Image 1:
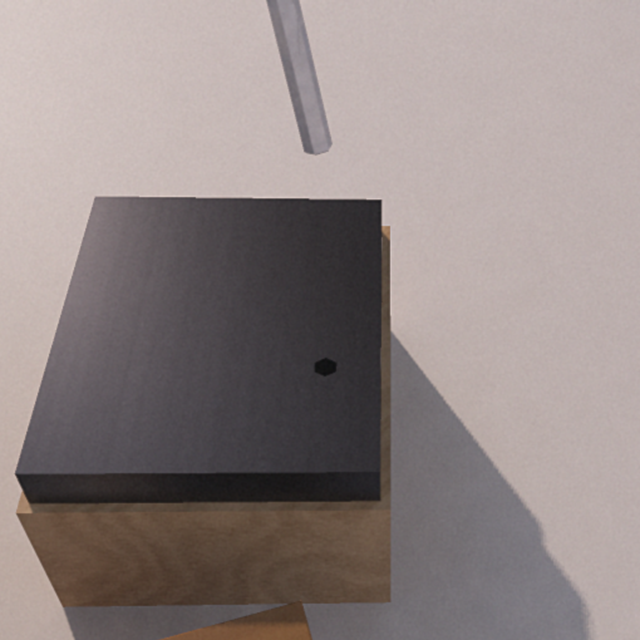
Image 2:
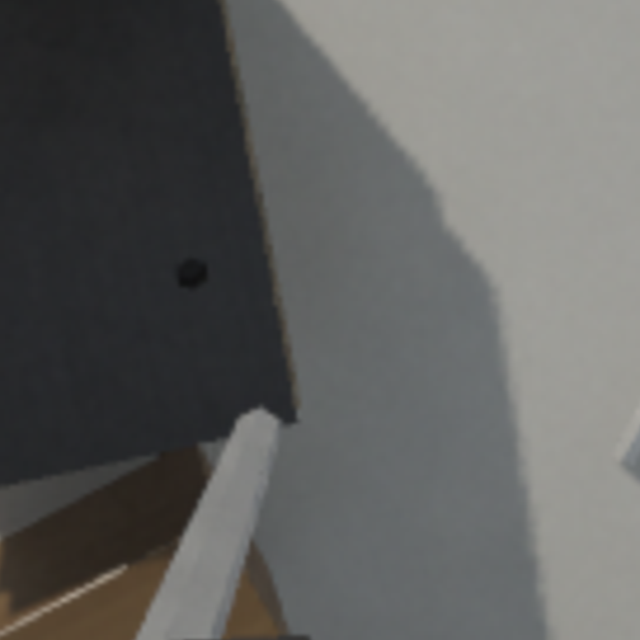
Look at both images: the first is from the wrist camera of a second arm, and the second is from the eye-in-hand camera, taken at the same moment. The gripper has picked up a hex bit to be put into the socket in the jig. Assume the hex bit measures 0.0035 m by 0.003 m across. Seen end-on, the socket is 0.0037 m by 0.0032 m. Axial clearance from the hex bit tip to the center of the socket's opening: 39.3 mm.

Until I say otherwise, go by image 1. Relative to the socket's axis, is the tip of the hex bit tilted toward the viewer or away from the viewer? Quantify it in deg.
toward, 14 degrees
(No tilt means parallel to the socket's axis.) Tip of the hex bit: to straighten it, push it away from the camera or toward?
Away
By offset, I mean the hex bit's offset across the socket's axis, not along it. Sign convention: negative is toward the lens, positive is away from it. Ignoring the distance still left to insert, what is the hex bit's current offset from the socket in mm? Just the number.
-1.1
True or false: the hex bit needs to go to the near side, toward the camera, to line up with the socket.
False
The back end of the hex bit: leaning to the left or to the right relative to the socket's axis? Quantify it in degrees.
left, 9 degrees
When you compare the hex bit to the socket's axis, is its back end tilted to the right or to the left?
left
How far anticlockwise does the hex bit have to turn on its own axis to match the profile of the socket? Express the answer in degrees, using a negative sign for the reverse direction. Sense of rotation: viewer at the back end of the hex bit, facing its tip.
11
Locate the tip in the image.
(318, 149)
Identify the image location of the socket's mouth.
(325, 367)
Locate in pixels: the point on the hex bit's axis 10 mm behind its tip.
(298, 65)
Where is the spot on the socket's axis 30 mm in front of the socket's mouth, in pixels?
(314, 206)
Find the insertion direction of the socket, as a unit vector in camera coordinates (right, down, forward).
[-0.05, 0.65, 0.76]
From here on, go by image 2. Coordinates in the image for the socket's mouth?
(192, 274)
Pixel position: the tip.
(259, 430)
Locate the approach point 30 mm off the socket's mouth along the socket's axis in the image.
(228, 376)
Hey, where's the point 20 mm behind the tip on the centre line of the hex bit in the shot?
(233, 497)
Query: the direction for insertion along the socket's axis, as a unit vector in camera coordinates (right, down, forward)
[-0.08, -0.18, 0.98]
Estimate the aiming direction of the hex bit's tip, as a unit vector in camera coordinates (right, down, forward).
[0.14, 0.01, 0.99]
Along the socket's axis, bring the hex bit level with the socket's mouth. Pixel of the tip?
(203, 281)
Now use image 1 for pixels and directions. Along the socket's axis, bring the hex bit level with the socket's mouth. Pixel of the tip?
(332, 372)
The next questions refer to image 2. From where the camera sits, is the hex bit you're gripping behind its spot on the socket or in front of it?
Behind
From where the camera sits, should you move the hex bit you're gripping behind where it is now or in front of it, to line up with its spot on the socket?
In front
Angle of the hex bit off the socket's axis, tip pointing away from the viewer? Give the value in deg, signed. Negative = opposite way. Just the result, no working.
15
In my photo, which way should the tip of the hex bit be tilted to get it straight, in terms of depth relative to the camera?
Toward the camera
